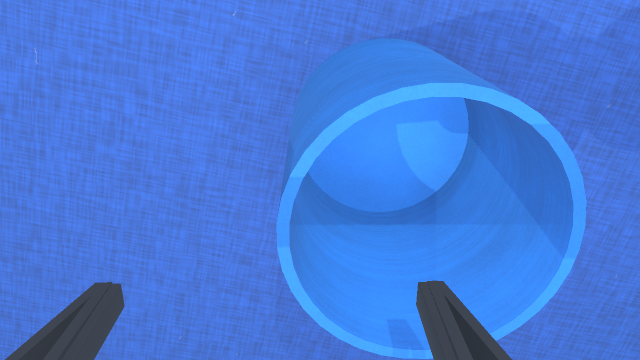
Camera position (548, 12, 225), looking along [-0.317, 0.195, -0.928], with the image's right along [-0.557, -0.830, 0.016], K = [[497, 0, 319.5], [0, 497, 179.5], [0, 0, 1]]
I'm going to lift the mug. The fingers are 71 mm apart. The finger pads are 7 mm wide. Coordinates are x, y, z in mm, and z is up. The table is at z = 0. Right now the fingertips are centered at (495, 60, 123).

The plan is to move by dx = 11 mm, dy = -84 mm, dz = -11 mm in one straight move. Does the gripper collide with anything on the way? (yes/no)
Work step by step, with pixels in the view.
Path of the gripper's tip: (270, 293) to (549, 50)
Height above the table: 123 mm to 113 mm
Nothing is in the way.
Answer: no
